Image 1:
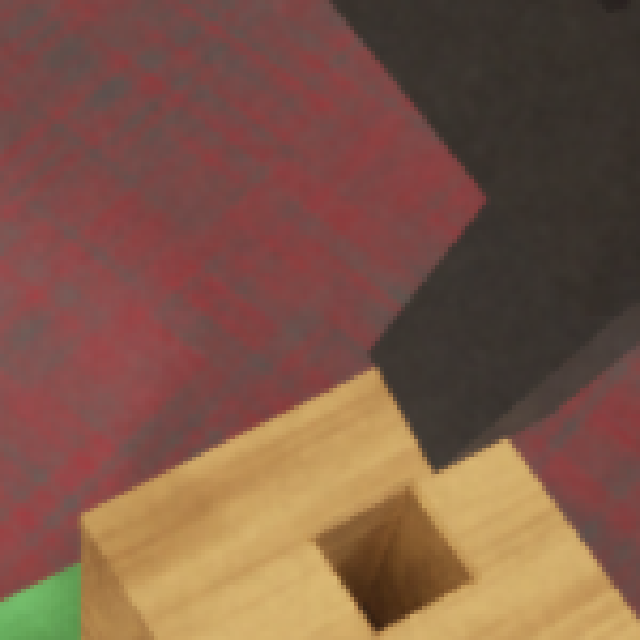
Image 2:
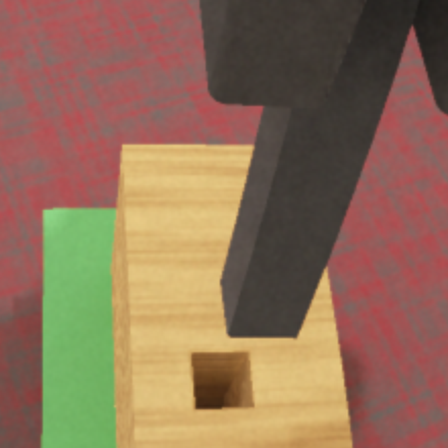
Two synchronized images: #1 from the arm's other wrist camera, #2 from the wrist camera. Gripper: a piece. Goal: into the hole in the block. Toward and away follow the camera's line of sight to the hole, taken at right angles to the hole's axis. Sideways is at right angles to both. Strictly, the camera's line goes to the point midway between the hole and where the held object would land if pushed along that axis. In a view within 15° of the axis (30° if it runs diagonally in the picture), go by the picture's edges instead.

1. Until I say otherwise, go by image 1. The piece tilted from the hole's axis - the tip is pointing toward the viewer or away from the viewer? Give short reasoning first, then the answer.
Tip at (457, 386)
10 mm back along its center line: (520, 323)
If it were straight, that would be at (497, 277)
The difference has a component of 31.7 px toward the viewer
At about 17.61 px/mm, that's 31.7 / 17.61 = 1.8 mm
Its rear end leans asin(1.8 / 10) = 10° that way, so its tip points away from the viewer
=> away
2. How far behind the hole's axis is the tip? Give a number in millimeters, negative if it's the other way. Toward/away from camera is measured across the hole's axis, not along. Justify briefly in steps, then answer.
Image 1: tip at (457, 386), hole at (393, 556)
Image 2: tip at (257, 310), hole at (223, 378)
Let g be the gap along the axis, d the offset away from image 1's camera, and s the offset to the right in image 1
s ≈ 0.0 mm
In image 1 it looks 9.3 mm out along the axis: 0.45 g + 0.9 d = 9.3
In image 2 it looks 7.6 mm out along the axis: 0.37 g - 0.86 d + 0.35 s = 7.6
Solving: g = 20.6 mm, d = 0.0 mm
=> 0.0
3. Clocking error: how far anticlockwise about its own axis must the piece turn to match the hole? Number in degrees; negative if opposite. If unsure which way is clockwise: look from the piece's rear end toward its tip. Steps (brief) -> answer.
Across its tip, its midline runs from (424, 326) to (490, 447)
Matched to the hole, that would run from (422, 327) to (492, 446)
So it's rolled about 2° clockwise
=> 2
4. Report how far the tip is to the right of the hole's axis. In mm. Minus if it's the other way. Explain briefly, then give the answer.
Tip at (457, 386), hole at (393, 556)
Gap along the axis ≈ 20.7 mm
Pushed straight in, it lands at (393, 555)
Its miss has a component of 0.4 px to the left
Scale that way ≈ 16.13 px/mm
Offset = 0.4 / 16.13 = 0.0 mm
=> 0.0
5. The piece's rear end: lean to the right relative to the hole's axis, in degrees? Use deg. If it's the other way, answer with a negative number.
10
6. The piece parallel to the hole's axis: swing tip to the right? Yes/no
yes
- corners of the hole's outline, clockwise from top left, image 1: (311, 535), (410, 483), (475, 576), (376, 632)
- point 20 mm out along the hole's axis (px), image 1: (455, 394)
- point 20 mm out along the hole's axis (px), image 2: (256, 313)
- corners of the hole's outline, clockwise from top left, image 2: (191, 351), (249, 350), (255, 406), (195, 408)
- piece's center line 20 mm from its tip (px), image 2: (305, 158)
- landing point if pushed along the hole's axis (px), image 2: (222, 379)
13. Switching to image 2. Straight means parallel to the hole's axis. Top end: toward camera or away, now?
away
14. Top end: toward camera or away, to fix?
toward
